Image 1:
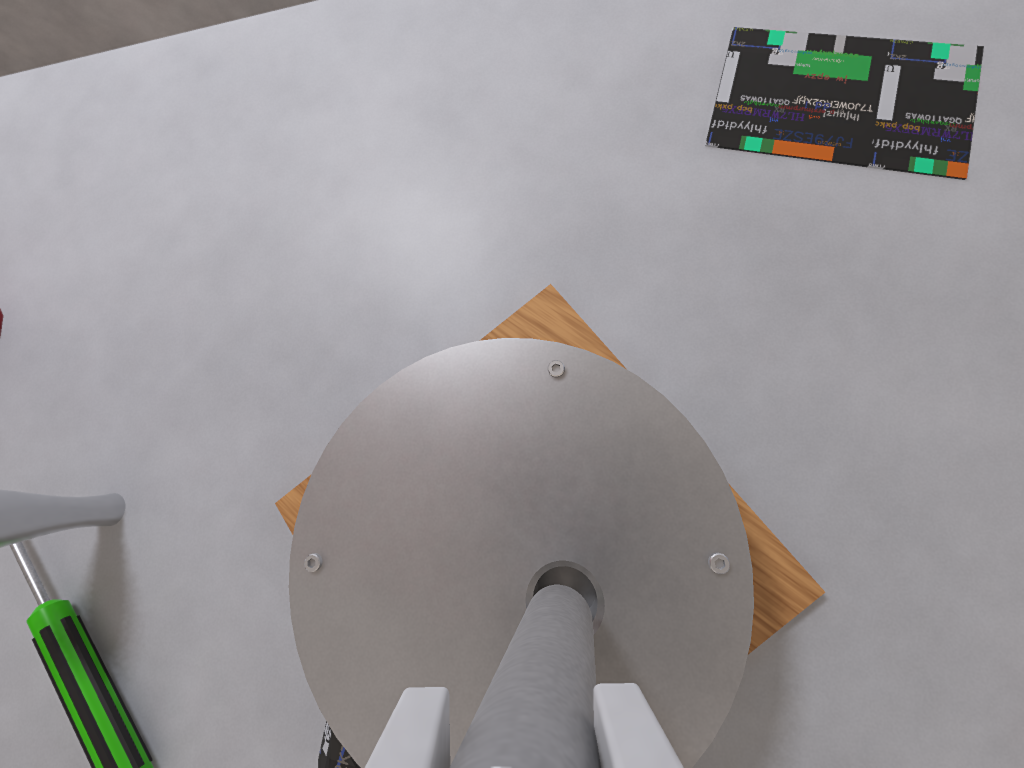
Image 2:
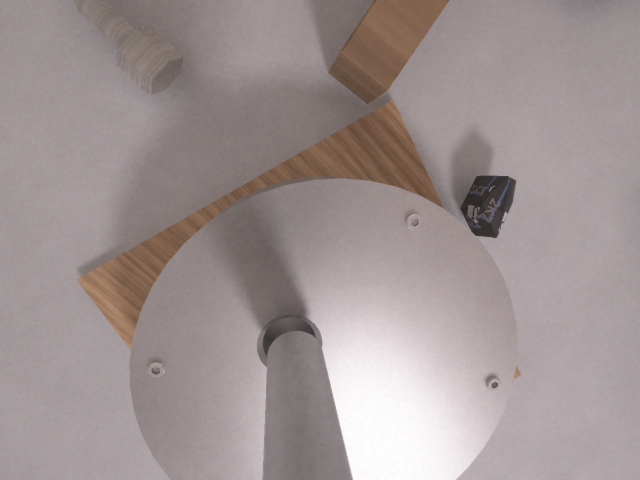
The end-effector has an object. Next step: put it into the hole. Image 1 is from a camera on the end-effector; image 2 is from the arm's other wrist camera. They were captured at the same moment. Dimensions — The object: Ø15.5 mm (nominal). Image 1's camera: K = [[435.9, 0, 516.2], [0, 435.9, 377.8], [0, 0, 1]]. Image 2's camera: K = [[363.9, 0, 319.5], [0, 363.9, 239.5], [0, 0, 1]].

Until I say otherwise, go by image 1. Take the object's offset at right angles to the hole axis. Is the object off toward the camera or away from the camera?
away from the camera

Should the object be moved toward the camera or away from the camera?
toward the camera

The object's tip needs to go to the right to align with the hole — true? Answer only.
yes

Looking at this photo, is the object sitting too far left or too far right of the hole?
It's sitting too far left.

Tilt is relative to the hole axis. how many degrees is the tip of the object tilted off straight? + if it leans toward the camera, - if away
-2°

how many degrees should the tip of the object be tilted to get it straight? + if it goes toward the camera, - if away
+2°
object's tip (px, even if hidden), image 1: (559, 618)
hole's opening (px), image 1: (564, 602)
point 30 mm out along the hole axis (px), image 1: (557, 650)
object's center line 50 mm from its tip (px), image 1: (537, 731)
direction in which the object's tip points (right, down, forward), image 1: [0.15, 0.24, 0.96]
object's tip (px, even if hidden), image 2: (295, 352)
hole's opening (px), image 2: (289, 345)
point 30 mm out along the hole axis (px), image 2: (296, 409)
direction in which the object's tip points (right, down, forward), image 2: [-0.12, -0.23, 0.97]
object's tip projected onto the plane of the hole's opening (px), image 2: (293, 340)
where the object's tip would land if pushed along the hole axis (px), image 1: (561, 608)

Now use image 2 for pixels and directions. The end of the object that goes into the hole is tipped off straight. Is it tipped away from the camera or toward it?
toward

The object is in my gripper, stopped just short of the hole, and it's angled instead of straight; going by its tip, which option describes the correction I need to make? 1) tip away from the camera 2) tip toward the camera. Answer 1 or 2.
1
